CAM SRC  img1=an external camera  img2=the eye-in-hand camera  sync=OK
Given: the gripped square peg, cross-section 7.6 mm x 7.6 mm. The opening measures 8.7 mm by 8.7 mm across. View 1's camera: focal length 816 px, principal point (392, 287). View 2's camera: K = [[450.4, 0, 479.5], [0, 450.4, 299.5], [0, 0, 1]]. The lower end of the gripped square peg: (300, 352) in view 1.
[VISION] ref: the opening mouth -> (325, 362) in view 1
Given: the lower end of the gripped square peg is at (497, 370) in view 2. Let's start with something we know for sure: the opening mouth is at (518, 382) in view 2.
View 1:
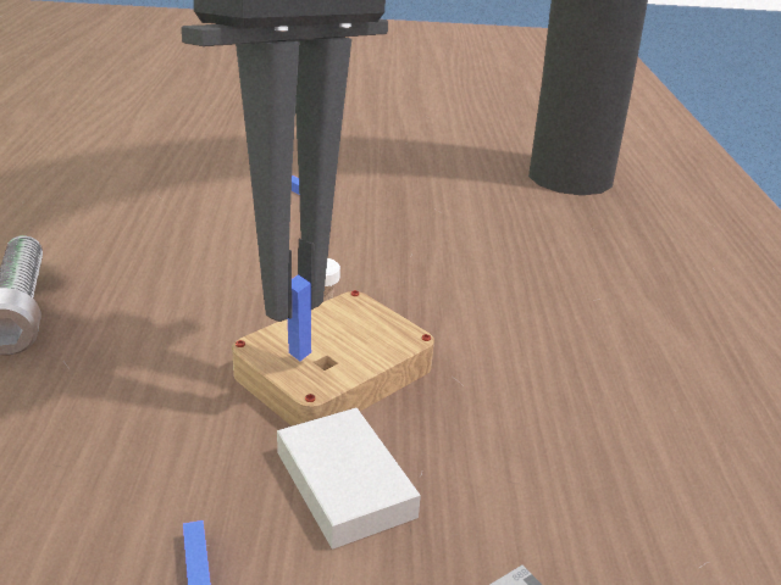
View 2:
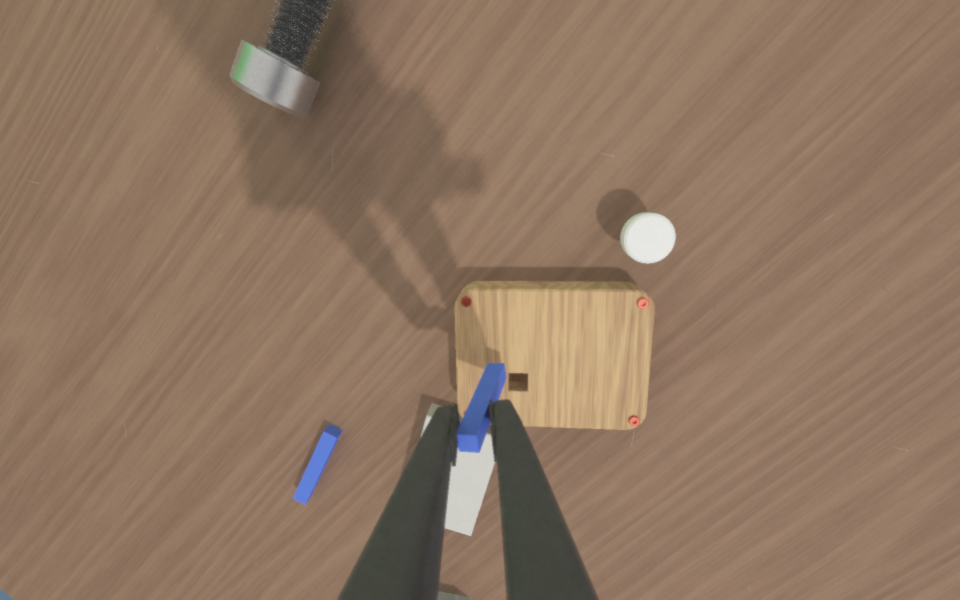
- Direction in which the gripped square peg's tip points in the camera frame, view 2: [0.25, -0.41, 0.88]
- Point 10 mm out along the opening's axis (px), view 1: (325, 345)
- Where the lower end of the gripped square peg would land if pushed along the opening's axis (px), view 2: (497, 365)
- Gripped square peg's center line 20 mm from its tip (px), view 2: (486, 397)
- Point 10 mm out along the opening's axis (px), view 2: (517, 391)
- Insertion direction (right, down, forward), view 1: [-0.05, 0.85, 0.52]
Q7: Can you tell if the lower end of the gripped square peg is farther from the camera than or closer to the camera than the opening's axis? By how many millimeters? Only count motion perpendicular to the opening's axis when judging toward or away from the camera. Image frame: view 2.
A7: 7.0 mm closer
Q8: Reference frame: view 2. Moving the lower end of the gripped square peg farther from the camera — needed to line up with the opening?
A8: Yes
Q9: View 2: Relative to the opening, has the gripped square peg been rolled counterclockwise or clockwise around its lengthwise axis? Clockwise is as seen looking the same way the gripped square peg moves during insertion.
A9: Counterclockwise
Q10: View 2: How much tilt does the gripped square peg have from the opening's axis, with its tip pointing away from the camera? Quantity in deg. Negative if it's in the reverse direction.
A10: -11
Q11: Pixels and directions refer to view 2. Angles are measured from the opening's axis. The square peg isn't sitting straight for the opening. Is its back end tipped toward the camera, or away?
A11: Away
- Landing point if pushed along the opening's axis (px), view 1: (300, 362)
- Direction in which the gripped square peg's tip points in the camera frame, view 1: [-0.06, 0.70, 0.71]
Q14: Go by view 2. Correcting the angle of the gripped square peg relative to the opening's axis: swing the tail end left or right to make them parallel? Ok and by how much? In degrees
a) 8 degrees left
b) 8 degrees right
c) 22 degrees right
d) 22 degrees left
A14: b
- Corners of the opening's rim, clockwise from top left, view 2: (508, 373), (527, 373), (527, 391), (508, 390)
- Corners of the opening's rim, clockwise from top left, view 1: (312, 361), (326, 355), (338, 363), (324, 370)
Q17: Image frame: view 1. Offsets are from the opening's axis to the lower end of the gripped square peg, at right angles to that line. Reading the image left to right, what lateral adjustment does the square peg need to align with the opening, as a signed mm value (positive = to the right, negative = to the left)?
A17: +12.1 mm
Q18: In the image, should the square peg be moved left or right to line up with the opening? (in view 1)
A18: Right
